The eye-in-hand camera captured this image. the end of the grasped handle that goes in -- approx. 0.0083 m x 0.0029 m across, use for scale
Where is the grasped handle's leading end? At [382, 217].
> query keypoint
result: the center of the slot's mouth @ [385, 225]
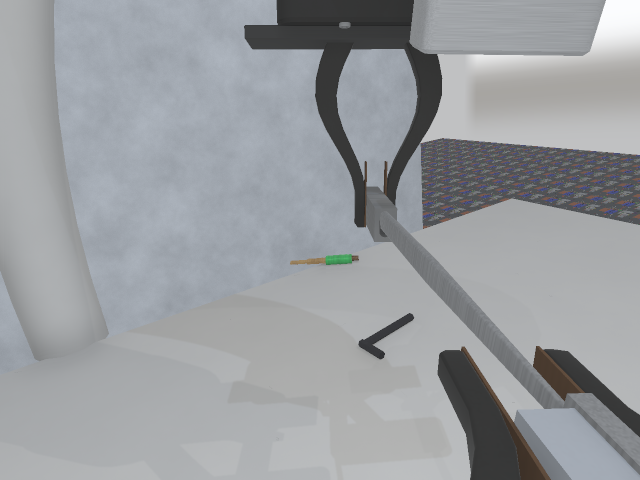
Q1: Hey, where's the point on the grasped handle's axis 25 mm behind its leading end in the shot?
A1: [398, 235]

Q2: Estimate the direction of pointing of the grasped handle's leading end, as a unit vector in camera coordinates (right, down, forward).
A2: [-0.10, -0.31, 0.94]

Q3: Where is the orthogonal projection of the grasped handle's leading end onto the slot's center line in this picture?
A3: [385, 225]

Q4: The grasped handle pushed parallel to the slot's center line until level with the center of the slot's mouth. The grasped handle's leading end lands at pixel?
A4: [382, 217]

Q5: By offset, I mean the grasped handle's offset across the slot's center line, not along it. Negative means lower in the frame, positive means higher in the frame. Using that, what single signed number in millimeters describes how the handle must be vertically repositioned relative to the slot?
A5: -3 mm

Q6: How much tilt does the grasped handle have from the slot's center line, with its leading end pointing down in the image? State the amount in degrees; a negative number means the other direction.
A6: -2

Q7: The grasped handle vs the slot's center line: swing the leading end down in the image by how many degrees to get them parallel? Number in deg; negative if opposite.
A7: 2

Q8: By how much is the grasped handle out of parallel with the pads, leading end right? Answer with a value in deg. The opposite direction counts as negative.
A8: -5

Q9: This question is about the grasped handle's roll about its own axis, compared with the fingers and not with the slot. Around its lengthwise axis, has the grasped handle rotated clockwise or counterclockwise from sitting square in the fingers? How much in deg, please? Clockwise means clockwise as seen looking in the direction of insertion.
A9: Clockwise, 3 degrees
